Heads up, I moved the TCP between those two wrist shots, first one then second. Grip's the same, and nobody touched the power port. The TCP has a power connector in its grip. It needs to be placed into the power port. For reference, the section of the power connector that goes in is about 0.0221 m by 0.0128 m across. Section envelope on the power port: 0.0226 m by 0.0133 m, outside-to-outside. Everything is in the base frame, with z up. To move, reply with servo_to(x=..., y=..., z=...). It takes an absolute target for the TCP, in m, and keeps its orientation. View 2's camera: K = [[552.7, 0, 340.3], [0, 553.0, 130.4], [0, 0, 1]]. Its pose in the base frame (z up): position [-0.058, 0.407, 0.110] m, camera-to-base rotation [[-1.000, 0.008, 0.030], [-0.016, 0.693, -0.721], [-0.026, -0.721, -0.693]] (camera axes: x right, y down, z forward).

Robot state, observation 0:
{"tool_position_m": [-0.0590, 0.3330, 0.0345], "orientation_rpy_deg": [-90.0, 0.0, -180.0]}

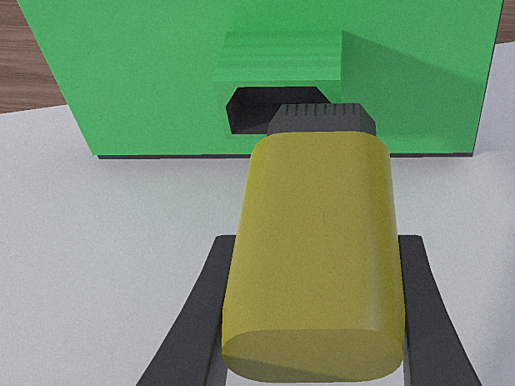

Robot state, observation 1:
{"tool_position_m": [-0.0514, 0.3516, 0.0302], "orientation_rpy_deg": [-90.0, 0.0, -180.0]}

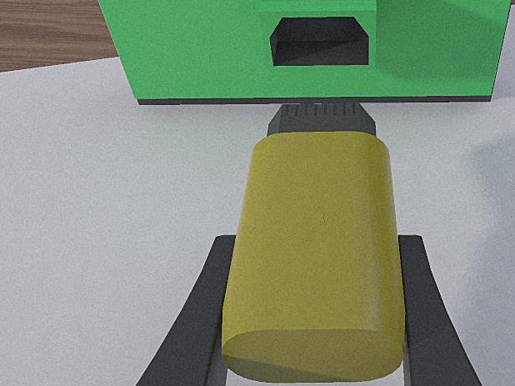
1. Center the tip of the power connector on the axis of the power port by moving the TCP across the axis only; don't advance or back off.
servo_to(x=-0.0502, y=0.3516, z=0.0368)
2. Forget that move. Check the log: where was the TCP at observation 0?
[-0.0590, 0.3330, 0.0345]
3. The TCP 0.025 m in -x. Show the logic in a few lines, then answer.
Now at [-0.0514, 0.3516, 0.0302]
Move by [-0.0250, 0.0000, 0.0000]
x: -0.0514 - 0.0250 = -0.0764
y: 0.3516 + 0.0000 = 0.3516
z: 0.0302 + 0.0000 = 0.0302
Final answer: servo_to(x=-0.0764, y=0.3516, z=0.0302)
